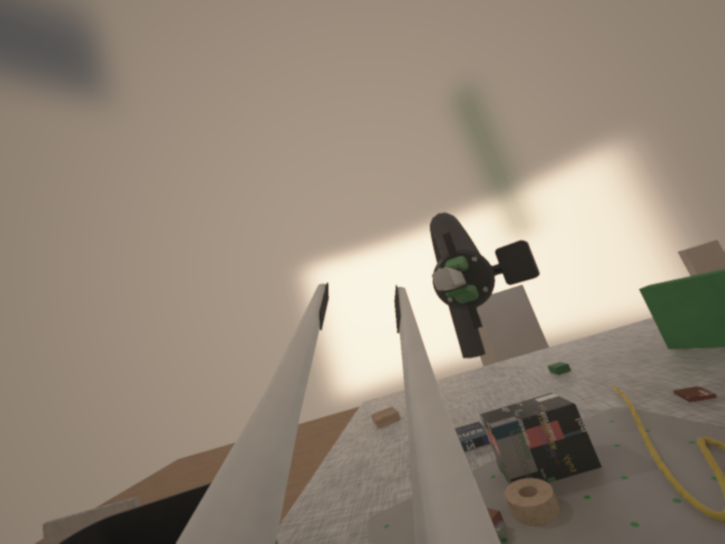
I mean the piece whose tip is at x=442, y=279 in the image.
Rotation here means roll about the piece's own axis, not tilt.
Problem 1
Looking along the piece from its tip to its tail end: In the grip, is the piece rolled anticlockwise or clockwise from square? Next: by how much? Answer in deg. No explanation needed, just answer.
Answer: 4 degrees anticlockwise
